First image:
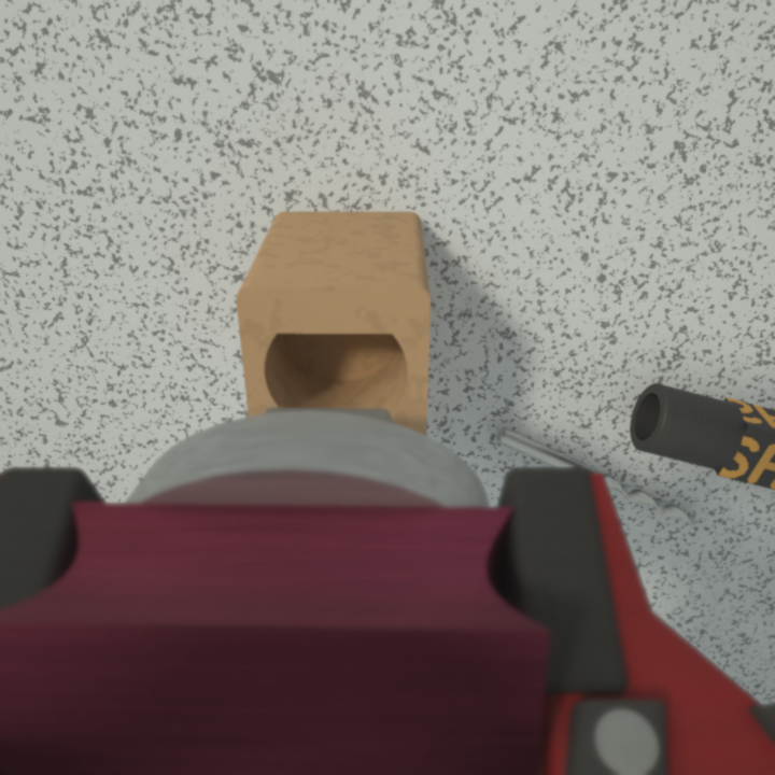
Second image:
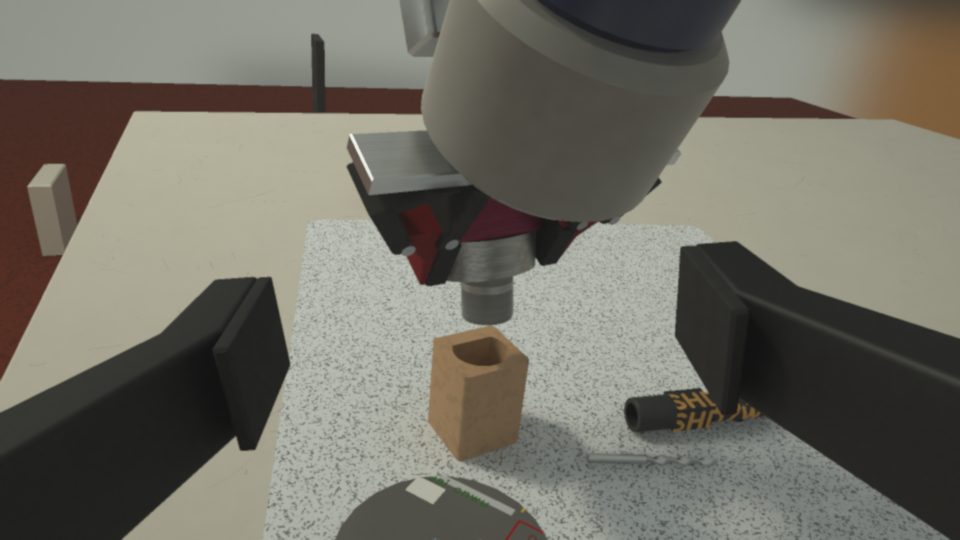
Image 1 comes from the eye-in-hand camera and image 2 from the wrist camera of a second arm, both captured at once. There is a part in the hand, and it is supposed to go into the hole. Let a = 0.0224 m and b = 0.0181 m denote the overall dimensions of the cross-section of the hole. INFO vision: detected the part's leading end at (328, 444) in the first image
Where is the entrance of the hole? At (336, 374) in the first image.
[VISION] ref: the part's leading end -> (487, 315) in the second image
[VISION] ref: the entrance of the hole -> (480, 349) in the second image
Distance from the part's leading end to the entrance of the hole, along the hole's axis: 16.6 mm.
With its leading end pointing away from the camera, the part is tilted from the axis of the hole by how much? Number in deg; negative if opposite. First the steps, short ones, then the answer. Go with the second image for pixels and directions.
Leading end at (487, 315)
30 mm back along its center line: (486, 239)
If it were straight, that would be at (495, 243)
The difference has a component of 4.3 px away from the camera
At about 1.11 px/mm, that's 4.3 / 1.11 = 3.9 mm
Its back end leans asin(3.9 / 30) = 7° that way, so its leading end points toward the camera
Answer: -7
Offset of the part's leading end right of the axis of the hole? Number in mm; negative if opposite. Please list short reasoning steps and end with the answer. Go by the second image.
Leading end at (487, 315), hole at (480, 349)
Gap along the axis ≈ 16.6 mm
Pushed straight in, it lands at (483, 352)
Its miss has a component of 2.9 px right
Scale that way ≈ 2.56 px/mm
Offset = 2.9 / 2.56 = 1.1 mm
Answer: 1.1
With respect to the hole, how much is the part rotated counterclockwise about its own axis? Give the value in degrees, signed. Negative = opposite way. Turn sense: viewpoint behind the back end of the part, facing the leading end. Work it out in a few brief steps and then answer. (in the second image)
Across its leading end, its midline runs from (466, 320) to (507, 310)
Matched to the hole, that would run from (466, 320) to (507, 310)
So it's rolled about 0°
Answer: 0
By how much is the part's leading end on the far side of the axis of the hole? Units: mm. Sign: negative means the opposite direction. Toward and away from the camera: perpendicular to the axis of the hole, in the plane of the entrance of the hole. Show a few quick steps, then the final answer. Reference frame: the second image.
The second image: leading end at (487, 315), hole at (480, 349)
The first image: leading end at (328, 444), hole at (336, 374)
Let g be the gap along the axis, d the offset away from the second image's camera, and s the offset to the right in the second image
s ≈ 1.1 mm
In the second image it looks 13.0 mm out along the axis: 0.84 g + 0.54 d = 13.0
In the first image it looks 9.7 mm out along the axis: 0.47 g - 0.8 d + 0.37 s = 9.7
Solving: g = 16.7 mm, d = -1.8 mm
Answer: -1.8
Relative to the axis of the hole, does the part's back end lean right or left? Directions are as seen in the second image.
Left
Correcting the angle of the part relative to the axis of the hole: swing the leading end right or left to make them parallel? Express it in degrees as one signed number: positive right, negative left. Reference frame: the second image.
-6
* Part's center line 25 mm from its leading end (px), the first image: (305, 539)
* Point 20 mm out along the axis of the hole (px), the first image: (326, 444)
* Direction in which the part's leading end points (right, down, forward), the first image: [0.02, -0.33, 0.94]
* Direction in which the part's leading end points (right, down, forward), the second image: [0.01, 0.95, 0.32]
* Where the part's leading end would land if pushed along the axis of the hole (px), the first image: (336, 386)
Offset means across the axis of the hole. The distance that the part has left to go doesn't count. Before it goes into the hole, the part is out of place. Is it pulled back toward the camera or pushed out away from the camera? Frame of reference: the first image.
Pushed out
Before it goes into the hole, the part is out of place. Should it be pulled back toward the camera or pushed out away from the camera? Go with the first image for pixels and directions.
Pulled back
